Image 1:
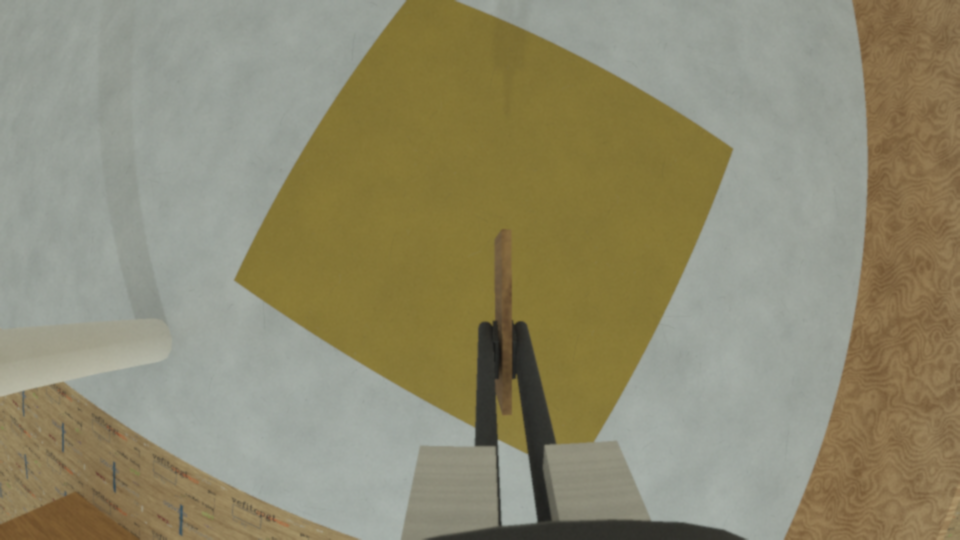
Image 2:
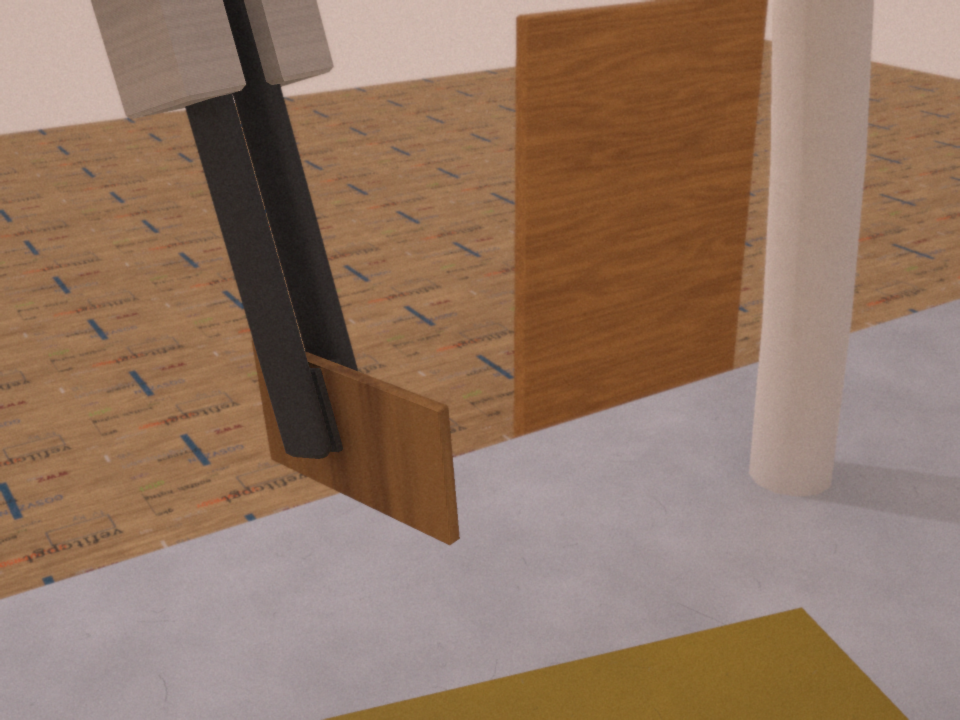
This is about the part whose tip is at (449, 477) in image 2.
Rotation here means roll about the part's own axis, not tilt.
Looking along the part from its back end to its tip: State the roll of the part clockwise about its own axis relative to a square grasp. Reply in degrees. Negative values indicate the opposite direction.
3

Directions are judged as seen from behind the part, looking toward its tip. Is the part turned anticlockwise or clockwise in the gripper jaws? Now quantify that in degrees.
Clockwise, 3°
